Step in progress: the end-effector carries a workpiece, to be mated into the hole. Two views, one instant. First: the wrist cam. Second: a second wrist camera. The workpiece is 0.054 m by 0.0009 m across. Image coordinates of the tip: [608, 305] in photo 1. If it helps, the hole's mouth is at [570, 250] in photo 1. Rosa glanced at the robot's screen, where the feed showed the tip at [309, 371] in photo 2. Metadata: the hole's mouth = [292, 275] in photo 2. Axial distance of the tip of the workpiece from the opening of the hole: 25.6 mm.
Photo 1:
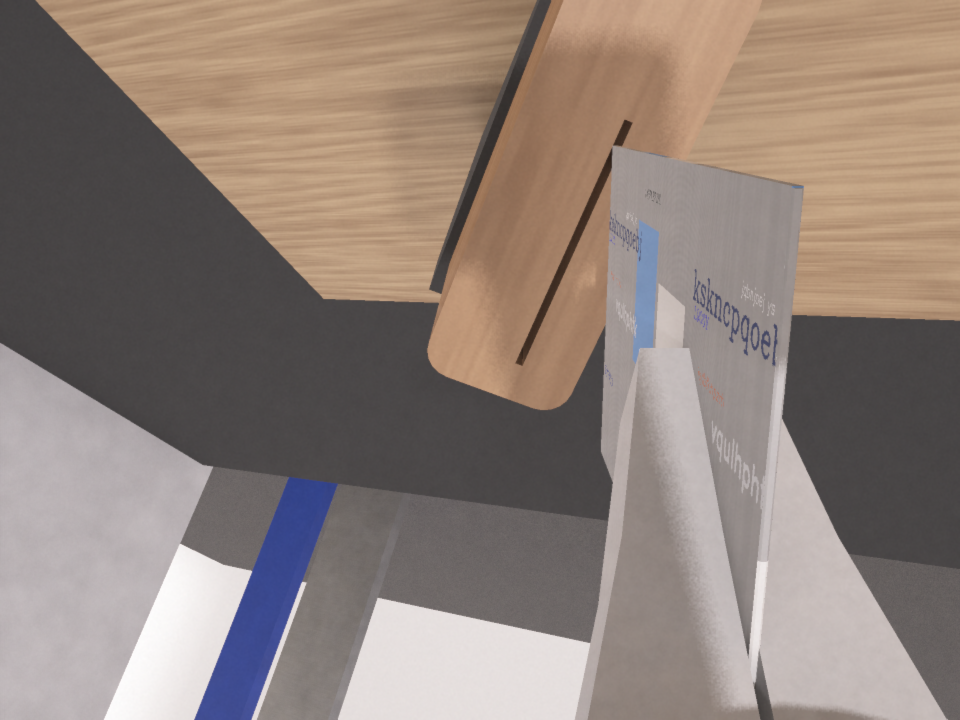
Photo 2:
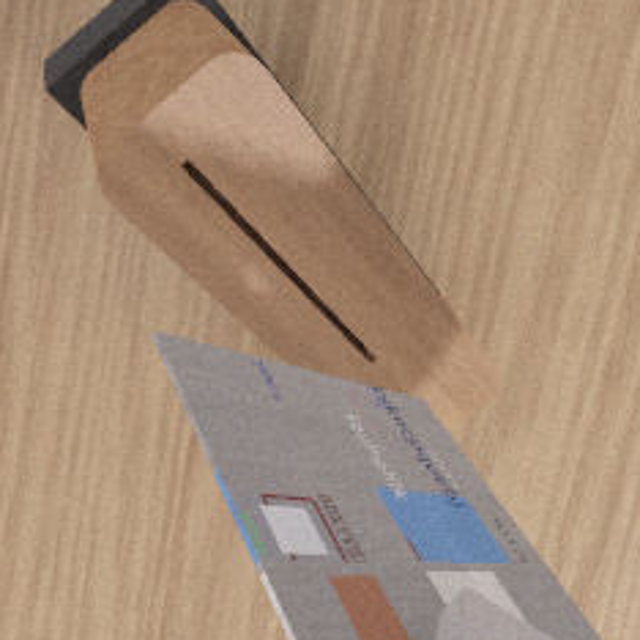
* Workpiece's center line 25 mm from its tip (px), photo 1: [634, 340]
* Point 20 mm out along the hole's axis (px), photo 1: [573, 287]
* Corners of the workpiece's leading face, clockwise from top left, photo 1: [612, 154], [617, 154], [605, 443], [600, 443]
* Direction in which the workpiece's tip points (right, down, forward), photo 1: [-0.01, -0.27, 0.96]
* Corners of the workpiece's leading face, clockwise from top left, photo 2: [163, 332], [418, 397], [415, 400], [160, 337]
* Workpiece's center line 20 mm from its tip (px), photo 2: [362, 456]
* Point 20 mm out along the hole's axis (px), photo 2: [323, 327]
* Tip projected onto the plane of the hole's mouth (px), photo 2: [272, 299]
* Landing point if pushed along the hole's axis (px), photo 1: [599, 256]
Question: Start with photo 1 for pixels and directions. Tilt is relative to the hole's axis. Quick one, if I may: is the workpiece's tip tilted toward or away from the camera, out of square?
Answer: Away
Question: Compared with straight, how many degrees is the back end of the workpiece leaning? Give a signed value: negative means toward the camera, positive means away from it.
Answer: -9.6°
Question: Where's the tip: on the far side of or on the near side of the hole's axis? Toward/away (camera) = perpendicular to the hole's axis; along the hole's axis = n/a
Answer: Far side
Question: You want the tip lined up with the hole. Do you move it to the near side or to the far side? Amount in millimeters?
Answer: 2.1 mm to the near side
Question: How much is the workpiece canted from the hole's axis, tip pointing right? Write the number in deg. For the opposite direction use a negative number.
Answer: -5.7
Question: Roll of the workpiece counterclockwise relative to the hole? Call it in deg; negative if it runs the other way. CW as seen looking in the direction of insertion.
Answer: 21.1
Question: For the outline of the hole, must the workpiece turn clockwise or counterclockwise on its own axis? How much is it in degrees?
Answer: 21.1° clockwise
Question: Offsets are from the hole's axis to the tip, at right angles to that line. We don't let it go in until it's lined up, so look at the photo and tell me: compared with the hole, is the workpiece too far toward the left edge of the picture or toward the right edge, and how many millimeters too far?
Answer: Toward the right edge, 5.6 mm
